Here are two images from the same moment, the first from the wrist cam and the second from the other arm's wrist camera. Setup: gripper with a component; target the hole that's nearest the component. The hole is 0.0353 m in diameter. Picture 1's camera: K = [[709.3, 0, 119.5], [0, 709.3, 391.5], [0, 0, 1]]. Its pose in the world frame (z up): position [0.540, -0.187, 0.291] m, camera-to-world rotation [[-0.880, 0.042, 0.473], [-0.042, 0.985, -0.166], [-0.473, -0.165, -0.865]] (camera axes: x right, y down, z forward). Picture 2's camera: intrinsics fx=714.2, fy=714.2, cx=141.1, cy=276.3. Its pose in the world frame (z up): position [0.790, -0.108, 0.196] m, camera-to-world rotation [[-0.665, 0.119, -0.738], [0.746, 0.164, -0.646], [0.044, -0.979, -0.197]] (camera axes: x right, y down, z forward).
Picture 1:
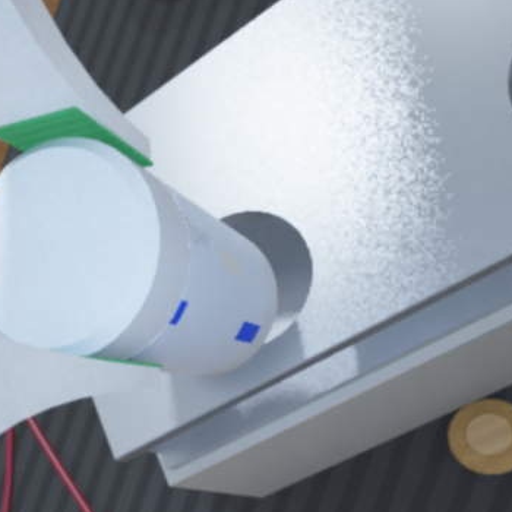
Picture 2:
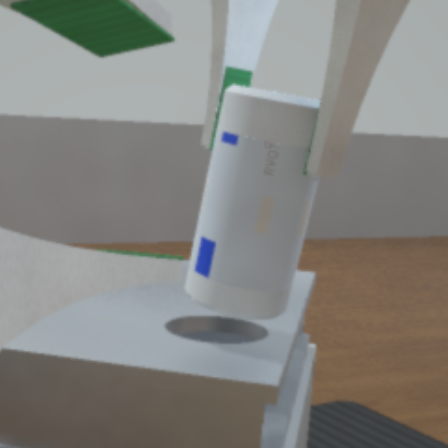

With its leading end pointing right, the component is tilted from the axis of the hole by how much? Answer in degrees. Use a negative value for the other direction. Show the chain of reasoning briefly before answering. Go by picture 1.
Leading end at (208, 303)
50 mm back along its center line: (105, 267)
If it were straight, that would be at (100, 222)
The difference has a component of 3.4 px right
At about 5.27 px/mm, that's 3.4 / 5.27 = 0.6 mm
Its back end leans asin(0.6 / 50) = 1° that way, so its leading end points left
Answer: -1

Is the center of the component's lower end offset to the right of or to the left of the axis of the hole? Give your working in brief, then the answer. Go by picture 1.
Leading end at (208, 303), hole at (240, 279)
Gap along the axis ≈ 11.3 mm
Pushed straight in, it lands at (225, 316)
Its miss has a component of 16.5 px left
Scale that way ≈ 3.96 px/mm
Offset = 16.5 / 3.96 = 4.2 mm
Answer: left

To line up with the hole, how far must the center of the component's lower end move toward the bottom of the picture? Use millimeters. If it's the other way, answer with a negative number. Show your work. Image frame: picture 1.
Leading end at (208, 303), hole at (240, 279)
Gap along the axis ≈ 11.3 mm
Pushed straight in, it lands at (225, 316)
Its miss has a component of 34.1 px toward the bottom of the picture
Scale that way ≈ 3.92 px/mm
Offset = 34.1 / 3.92 = 8.7 mm
Answer: -8.7

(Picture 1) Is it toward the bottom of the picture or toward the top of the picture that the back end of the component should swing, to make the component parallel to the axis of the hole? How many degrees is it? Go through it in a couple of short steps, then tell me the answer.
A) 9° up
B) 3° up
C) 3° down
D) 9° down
Leading end at (208, 303)
50 mm back along its center line: (105, 267)
If it were straight, that would be at (100, 222)
The difference has a component of 43.9 px toward the bottom of the picture
At about 5.59 px/mm, that's 43.9 / 5.59 = 7.9 mm
Its back end leans asin(7.9 / 50) = 9° that way, so its leading end points toward the top of the picture
Answer: A
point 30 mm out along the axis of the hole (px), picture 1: (193, 235)
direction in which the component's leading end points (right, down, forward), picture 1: [0.46, 0.01, 0.89]
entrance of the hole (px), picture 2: (216, 328)
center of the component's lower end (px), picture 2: (234, 303)
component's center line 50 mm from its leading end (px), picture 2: (268, 150)
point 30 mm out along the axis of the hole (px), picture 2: (222, 241)
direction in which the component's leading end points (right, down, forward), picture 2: [-0.17, 0.94, 0.28]
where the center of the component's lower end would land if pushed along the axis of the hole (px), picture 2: (231, 336)
